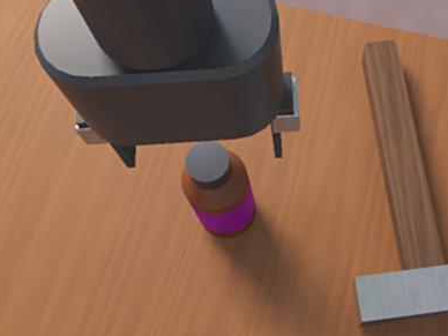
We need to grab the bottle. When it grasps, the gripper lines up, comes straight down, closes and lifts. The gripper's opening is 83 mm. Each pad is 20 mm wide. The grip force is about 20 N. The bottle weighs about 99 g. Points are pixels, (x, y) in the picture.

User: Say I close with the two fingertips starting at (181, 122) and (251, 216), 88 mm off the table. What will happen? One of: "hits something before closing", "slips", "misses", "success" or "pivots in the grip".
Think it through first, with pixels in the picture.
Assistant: Way in: clear.
The fingers overlap it by 15 mm from their tips.
Width at the pads: 27 mm
Once gripped, the pads press on it head-on.
Weight: about 99 g
Center of mass: (219, 191), 4 mm horizontally from the middle of where it's gripped
The pads can hold that.
Answer: success
